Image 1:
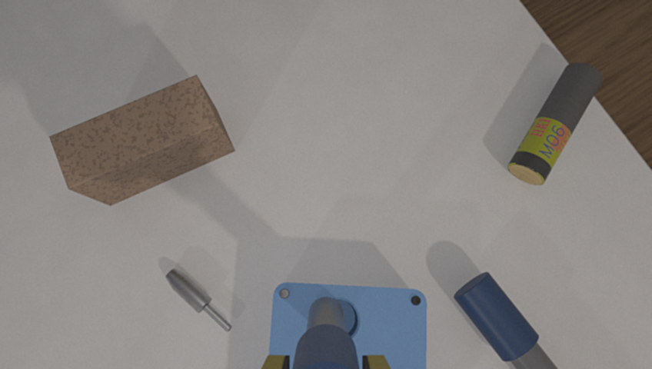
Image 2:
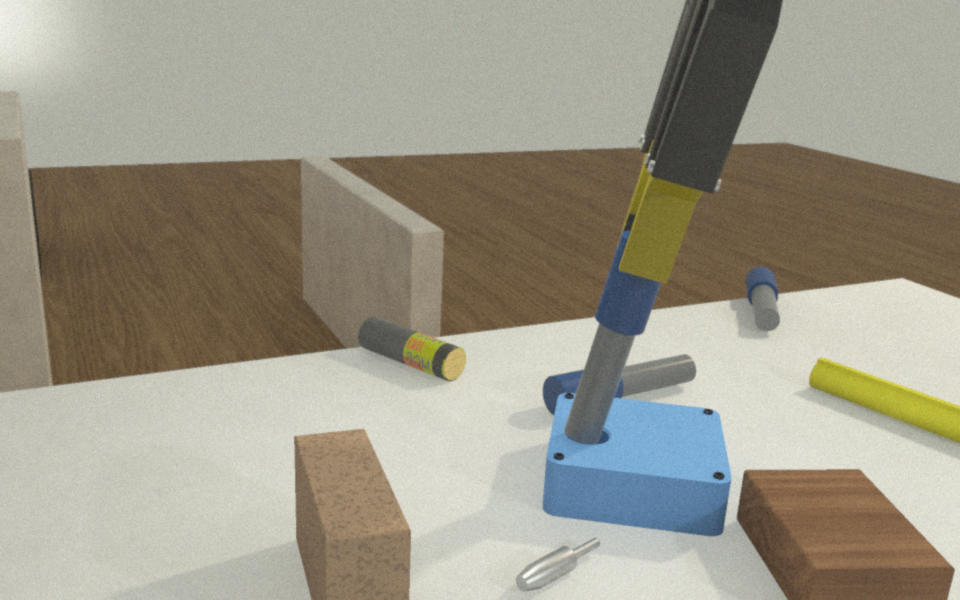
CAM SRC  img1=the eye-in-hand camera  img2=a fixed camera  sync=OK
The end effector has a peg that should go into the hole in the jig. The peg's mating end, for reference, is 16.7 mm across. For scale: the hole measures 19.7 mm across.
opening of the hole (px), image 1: (337, 320)
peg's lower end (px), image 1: (326, 314)
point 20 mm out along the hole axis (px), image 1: (339, 323)
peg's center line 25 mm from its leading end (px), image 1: (326, 329)
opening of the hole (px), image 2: (587, 433)
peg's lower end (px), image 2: (581, 434)
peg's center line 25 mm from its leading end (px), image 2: (597, 386)
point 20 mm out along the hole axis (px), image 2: (591, 393)
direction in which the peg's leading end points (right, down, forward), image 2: [-0.25, 0.90, 0.34]
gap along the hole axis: 1.9 mm
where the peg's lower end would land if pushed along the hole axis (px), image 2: (581, 438)
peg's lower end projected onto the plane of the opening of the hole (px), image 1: (325, 314)
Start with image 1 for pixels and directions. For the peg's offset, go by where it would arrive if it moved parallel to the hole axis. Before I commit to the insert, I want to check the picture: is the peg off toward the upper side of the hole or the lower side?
It's off toward the upper side in the picture.
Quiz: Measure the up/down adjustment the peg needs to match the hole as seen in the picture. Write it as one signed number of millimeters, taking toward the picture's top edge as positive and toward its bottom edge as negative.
-3.0 mm
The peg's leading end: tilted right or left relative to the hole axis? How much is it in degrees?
0 degrees
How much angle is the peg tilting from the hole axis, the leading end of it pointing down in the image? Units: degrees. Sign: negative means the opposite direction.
-12
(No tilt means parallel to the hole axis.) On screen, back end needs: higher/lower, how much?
Higher, 12°
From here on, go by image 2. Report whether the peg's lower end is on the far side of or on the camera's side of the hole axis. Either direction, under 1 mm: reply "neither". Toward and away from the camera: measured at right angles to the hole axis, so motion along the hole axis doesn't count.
camera's side
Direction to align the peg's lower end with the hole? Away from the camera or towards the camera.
away
